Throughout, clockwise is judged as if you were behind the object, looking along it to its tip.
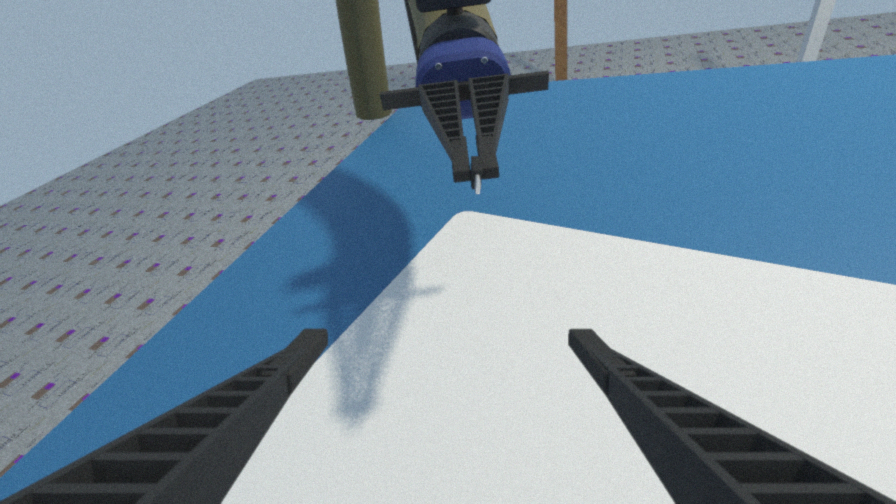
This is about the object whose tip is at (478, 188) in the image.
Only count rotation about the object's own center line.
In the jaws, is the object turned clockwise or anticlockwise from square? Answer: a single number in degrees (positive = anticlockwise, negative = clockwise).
7.8
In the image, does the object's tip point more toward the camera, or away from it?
toward
